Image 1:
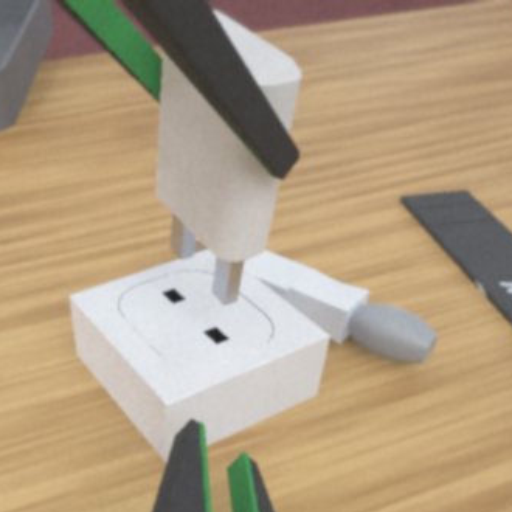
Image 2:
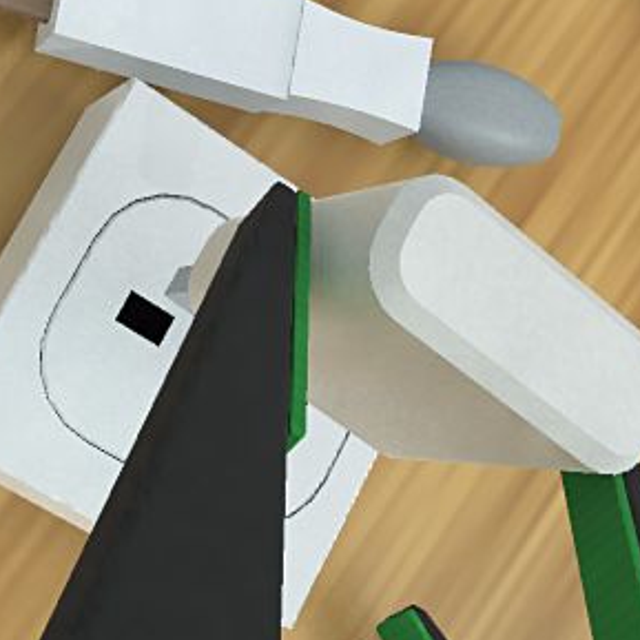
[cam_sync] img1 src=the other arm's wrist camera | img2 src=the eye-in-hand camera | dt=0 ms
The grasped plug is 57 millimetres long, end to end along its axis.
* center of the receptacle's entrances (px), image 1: [194, 315]
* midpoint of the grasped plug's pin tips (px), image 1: [202, 275]
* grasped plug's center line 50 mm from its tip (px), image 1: [226, 72]
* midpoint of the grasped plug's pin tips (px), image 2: [258, 344]
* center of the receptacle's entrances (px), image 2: [215, 361]
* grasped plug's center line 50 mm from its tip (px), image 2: [498, 331]
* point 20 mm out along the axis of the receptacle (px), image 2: [275, 356]
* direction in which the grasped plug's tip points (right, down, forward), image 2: [-0.50, 0.02, 0.86]
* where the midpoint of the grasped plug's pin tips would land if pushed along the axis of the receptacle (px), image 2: [223, 348]
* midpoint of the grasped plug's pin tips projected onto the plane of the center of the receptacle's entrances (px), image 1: [200, 313]
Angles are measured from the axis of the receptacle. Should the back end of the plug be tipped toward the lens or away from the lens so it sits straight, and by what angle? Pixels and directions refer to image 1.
Away from the lens, 3°
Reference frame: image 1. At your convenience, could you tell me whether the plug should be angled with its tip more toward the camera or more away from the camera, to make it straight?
Toward
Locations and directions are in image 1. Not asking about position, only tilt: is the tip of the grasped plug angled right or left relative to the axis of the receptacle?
left
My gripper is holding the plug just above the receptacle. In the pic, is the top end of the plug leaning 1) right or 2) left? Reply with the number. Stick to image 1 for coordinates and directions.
1
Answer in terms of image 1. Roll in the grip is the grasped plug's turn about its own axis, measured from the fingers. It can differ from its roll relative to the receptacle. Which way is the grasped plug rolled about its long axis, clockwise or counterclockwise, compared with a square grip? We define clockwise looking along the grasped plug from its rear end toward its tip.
clockwise
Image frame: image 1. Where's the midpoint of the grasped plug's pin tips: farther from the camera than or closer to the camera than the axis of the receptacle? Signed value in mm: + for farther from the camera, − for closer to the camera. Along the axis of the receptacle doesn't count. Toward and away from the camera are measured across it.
1.1
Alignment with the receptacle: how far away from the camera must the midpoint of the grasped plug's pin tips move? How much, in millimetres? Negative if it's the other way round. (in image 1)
-1.1
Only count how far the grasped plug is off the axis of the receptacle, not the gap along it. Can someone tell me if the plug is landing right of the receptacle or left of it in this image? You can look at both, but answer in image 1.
It's landing right of it.
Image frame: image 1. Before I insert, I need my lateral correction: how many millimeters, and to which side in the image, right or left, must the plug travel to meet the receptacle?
1.8 mm, left
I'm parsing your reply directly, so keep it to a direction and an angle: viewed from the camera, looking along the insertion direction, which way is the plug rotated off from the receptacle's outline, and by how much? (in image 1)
clockwise 2°
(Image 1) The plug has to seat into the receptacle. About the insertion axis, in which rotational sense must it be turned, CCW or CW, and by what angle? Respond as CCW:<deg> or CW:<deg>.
CCW:2
